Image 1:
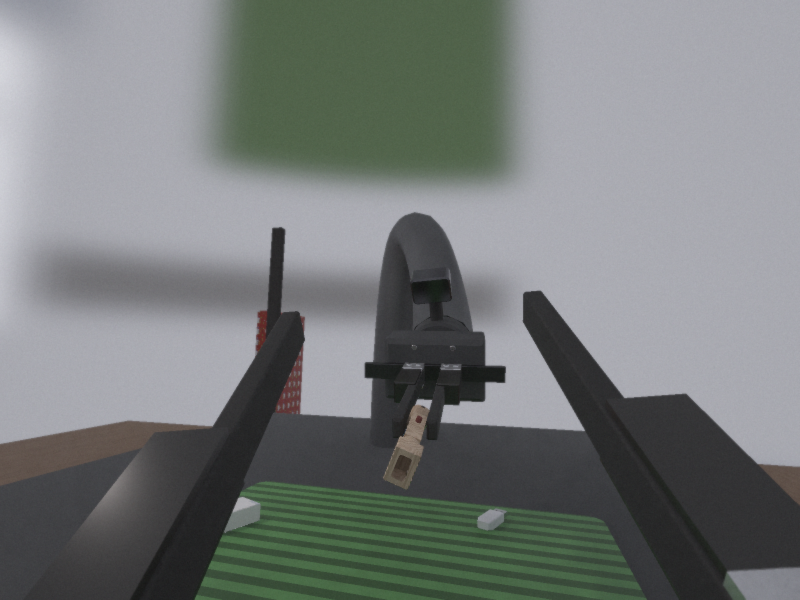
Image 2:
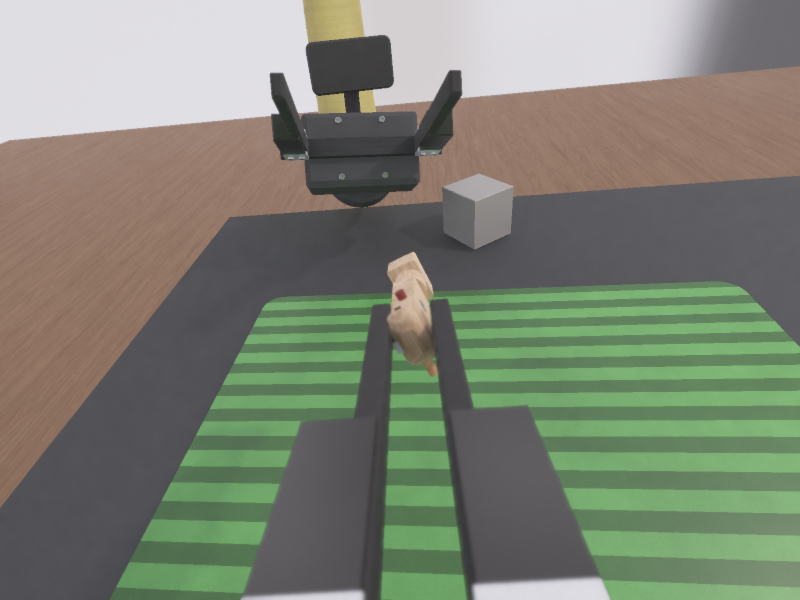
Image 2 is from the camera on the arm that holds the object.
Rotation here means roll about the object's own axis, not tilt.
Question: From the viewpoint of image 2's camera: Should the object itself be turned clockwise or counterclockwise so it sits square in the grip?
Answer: Clockwise
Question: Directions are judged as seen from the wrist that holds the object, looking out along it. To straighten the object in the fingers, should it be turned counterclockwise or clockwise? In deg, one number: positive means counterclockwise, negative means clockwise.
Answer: -21.9
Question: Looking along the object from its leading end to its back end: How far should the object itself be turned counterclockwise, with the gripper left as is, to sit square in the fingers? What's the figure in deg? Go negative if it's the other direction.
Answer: 21.9
